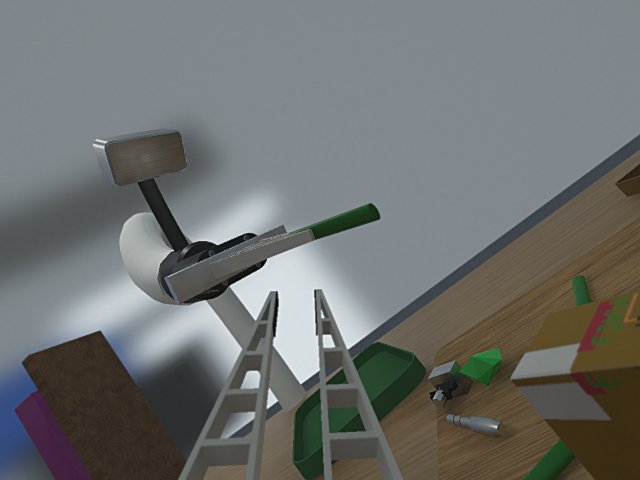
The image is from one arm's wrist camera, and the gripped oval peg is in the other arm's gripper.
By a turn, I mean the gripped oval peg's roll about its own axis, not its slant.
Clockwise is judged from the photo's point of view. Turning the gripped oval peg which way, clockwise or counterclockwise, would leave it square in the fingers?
clockwise
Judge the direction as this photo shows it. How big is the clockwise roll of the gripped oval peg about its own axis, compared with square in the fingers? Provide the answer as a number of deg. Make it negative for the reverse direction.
-27
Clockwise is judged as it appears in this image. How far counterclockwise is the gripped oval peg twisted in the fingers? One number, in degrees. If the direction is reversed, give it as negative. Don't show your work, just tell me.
27
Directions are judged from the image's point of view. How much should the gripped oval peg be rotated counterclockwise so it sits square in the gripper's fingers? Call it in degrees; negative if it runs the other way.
-27
